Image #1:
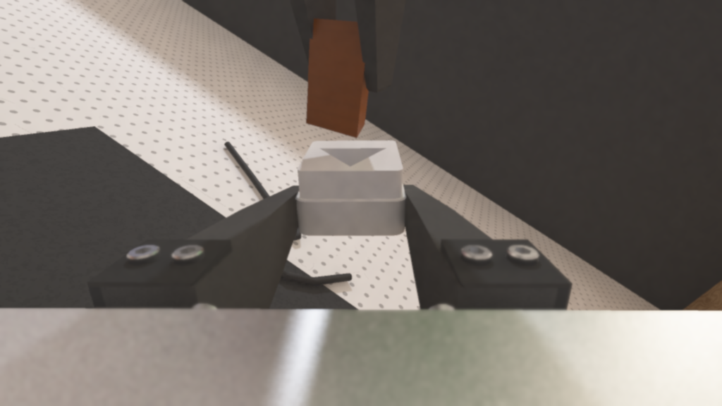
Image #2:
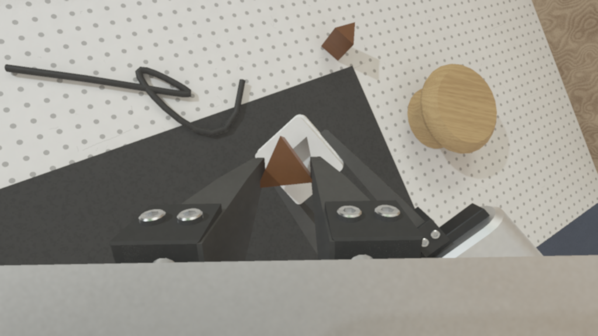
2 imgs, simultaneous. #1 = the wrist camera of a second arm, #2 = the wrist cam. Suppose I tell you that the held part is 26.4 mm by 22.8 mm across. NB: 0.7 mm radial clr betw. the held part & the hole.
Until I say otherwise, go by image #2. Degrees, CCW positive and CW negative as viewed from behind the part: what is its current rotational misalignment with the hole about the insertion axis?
24.2°
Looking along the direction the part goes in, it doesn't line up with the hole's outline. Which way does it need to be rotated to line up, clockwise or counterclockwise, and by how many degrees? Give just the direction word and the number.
clockwise 24.2
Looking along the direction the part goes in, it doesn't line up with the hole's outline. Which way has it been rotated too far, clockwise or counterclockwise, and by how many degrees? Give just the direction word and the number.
counterclockwise 24.2
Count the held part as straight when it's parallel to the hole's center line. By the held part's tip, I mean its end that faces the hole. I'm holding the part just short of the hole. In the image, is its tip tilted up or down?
Down
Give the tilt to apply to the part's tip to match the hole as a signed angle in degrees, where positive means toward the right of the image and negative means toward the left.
+4.9°
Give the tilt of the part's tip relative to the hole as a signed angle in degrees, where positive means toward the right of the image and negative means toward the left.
-4.9°
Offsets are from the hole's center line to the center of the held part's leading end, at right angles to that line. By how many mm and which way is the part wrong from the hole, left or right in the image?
6 mm left
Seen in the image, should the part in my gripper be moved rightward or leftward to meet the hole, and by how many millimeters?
Rightward, 6 mm
